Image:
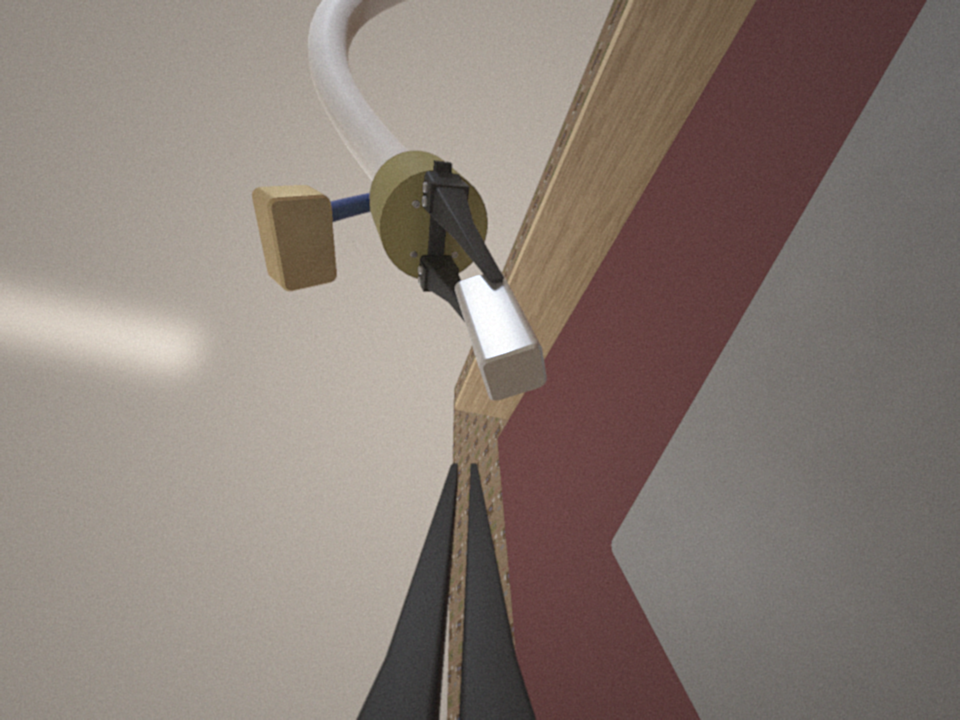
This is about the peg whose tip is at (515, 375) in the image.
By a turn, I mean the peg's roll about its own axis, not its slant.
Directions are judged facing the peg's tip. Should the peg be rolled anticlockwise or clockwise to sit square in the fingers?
clockwise
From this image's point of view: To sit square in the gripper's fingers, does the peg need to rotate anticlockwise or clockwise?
clockwise
